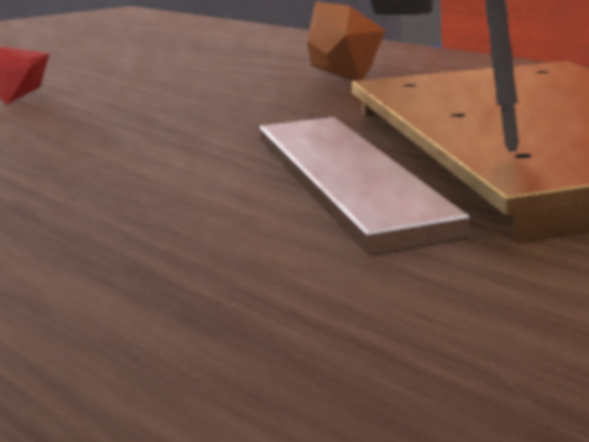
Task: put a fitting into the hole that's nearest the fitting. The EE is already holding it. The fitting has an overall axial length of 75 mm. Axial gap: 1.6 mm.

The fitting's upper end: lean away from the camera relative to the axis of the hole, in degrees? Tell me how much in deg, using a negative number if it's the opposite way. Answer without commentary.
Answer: 14.3
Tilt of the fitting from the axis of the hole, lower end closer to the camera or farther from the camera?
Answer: Closer
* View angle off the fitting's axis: 89.2 deg
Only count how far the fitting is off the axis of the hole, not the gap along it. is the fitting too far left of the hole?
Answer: yes
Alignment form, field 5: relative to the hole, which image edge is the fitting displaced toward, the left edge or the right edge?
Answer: Left edge
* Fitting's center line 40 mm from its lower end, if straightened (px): [509, 10]
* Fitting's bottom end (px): [512, 151]
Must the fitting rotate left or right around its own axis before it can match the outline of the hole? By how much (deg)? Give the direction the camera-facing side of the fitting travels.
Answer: Hard to tell from this view: probably between 0.0 deg and 46.0 deg right. I'd look again from closer, or from another side.
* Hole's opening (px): [522, 156]
